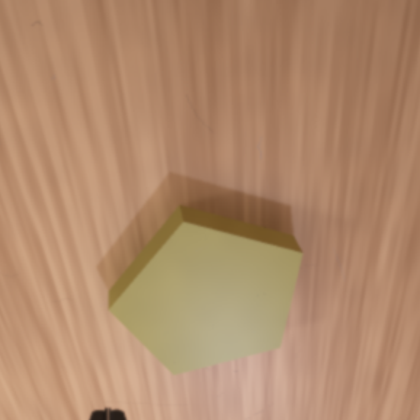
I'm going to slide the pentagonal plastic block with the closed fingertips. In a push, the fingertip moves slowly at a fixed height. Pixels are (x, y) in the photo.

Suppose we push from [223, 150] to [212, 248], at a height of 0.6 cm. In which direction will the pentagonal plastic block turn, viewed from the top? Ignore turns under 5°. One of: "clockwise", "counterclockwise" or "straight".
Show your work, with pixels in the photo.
In the photo, it goes mostly down.
The center of mass is at [206, 297].
The push's line passes through the center of mass.
Pushing down, through the center of mass, slides it with almost no turn.
Answer: straight
